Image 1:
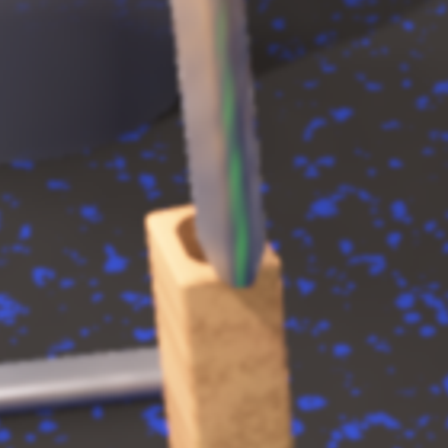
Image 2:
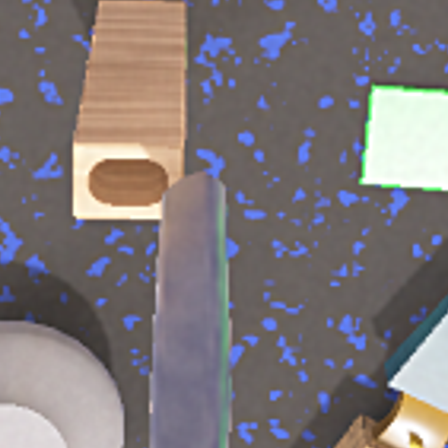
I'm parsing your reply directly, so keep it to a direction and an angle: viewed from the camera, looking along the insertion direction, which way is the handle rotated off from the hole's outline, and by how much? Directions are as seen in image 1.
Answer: counterclockwise 20°

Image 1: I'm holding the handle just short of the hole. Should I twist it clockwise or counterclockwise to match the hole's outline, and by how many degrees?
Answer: Clockwise, 20 degrees.

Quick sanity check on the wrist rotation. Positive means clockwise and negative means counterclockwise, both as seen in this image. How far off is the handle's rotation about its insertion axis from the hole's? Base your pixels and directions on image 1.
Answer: -20°

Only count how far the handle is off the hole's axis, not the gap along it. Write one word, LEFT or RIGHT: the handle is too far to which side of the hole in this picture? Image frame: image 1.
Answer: RIGHT

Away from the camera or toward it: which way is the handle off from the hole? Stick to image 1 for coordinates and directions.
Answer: toward

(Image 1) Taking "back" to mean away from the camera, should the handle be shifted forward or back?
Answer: back
